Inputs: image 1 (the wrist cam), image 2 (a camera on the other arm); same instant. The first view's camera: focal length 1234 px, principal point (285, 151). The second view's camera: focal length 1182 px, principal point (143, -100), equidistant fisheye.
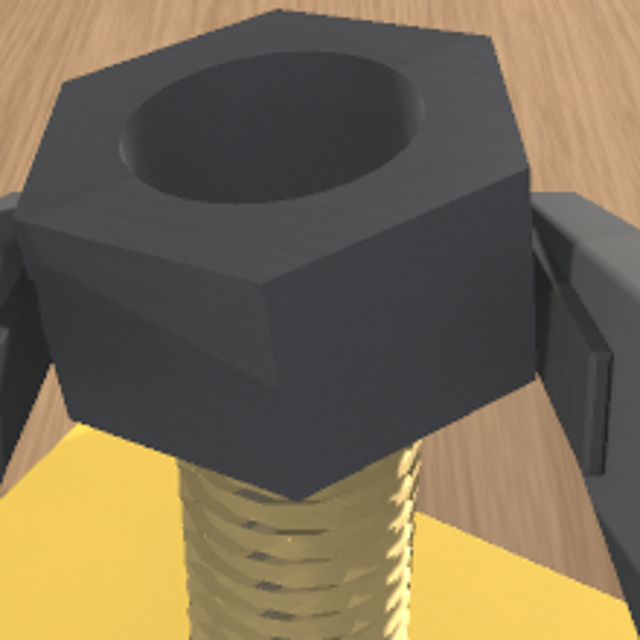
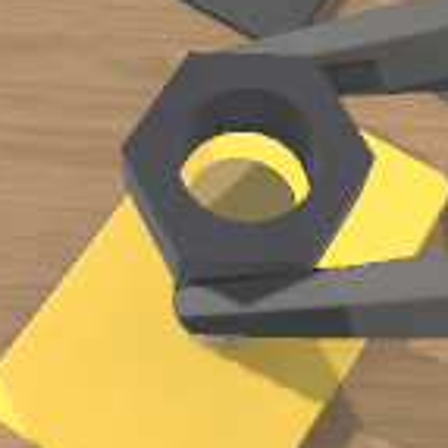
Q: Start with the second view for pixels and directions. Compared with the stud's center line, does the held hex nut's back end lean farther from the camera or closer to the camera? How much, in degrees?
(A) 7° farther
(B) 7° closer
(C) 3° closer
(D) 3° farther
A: B
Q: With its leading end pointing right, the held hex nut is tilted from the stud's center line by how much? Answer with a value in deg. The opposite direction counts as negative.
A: 0
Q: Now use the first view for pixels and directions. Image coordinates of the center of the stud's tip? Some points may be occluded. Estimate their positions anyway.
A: (298, 371)
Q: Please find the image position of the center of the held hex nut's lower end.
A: (300, 318)
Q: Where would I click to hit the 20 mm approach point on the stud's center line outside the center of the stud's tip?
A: (299, 191)
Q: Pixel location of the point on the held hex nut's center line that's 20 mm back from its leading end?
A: (271, 124)
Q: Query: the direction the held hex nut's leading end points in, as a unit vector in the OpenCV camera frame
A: [0.13, 0.86, 0.50]
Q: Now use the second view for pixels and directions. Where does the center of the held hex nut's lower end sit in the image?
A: (242, 192)
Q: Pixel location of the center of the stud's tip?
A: (238, 208)
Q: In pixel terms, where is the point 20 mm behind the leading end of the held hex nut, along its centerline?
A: (248, 154)
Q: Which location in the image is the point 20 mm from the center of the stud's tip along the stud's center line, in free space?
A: (246, 160)
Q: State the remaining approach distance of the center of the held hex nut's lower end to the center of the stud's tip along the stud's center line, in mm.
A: 7 mm
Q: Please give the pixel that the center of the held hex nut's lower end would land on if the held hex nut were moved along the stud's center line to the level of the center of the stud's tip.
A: (240, 208)
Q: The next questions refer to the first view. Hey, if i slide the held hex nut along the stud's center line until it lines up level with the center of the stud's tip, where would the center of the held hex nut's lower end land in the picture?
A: (300, 373)
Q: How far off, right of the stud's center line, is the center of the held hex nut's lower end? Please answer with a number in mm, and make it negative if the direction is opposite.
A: 0
